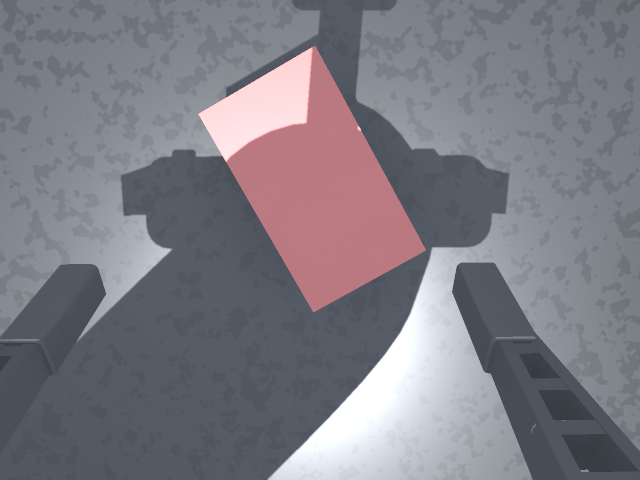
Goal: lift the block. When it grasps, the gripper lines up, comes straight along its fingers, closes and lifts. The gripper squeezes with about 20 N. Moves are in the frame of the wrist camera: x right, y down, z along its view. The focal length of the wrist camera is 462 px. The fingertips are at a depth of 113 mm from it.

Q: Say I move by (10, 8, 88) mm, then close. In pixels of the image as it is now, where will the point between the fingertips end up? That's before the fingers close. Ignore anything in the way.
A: (318, 280)

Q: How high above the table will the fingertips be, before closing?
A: 6 mm

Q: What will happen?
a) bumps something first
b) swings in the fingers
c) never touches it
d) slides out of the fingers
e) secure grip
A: d
